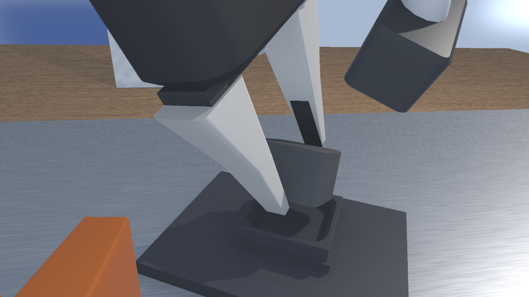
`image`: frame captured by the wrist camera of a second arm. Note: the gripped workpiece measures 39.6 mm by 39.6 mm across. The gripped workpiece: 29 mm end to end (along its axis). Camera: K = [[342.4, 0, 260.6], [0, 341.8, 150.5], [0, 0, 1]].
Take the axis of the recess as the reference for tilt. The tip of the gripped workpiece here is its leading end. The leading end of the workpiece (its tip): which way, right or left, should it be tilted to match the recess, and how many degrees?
Right, 5°
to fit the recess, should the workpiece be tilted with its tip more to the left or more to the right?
right
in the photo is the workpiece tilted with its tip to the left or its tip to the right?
left
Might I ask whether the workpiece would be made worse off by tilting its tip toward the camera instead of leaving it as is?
Yes
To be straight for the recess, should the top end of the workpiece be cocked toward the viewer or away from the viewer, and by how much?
Toward the viewer, 22°
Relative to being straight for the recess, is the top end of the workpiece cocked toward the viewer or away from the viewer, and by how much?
Away from the viewer, 22°
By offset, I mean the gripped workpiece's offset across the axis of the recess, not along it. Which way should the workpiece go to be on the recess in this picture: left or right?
right
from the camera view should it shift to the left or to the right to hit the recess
to the right
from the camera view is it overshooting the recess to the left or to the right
to the left
